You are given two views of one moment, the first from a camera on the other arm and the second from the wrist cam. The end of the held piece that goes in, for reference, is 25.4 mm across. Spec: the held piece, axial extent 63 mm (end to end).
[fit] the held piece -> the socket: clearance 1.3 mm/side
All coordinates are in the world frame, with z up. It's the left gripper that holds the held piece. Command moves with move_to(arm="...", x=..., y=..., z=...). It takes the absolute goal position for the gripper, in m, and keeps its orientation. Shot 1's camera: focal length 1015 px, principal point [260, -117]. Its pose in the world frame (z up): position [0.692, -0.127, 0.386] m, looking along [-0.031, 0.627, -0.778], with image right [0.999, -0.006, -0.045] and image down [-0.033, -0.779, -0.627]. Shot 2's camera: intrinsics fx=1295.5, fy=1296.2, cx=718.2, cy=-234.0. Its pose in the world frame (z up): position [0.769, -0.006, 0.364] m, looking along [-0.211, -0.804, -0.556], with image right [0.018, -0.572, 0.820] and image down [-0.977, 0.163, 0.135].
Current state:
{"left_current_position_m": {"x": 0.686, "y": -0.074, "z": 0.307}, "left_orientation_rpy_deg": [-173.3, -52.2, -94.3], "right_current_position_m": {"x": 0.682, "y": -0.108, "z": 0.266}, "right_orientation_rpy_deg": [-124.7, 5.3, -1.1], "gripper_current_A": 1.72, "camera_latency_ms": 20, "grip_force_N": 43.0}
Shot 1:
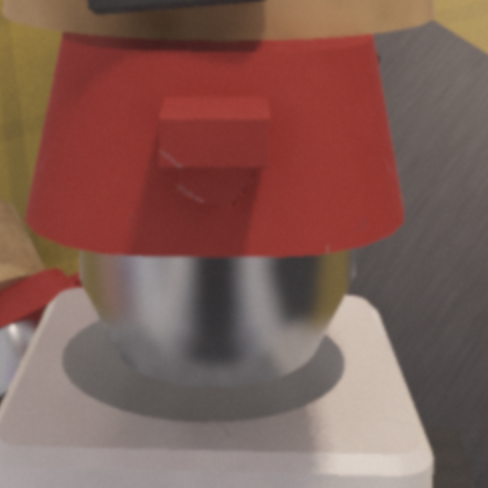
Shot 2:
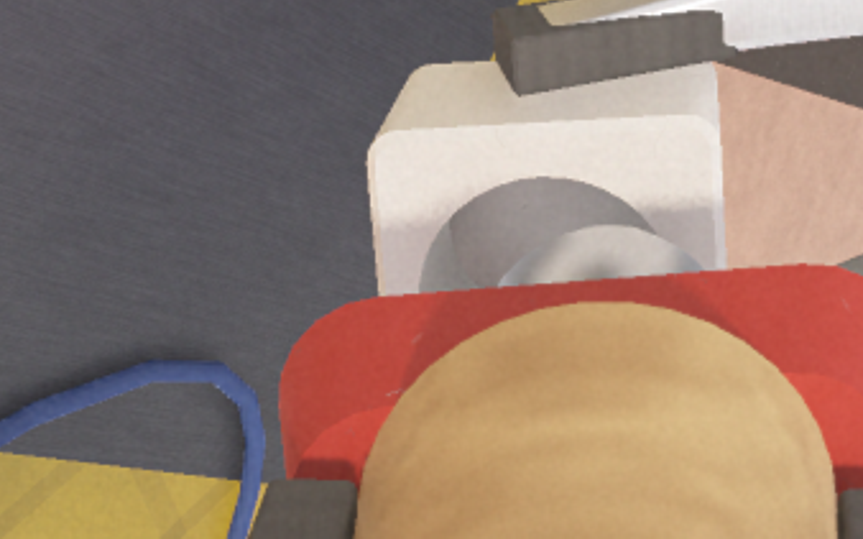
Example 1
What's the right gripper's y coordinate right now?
-0.108 m
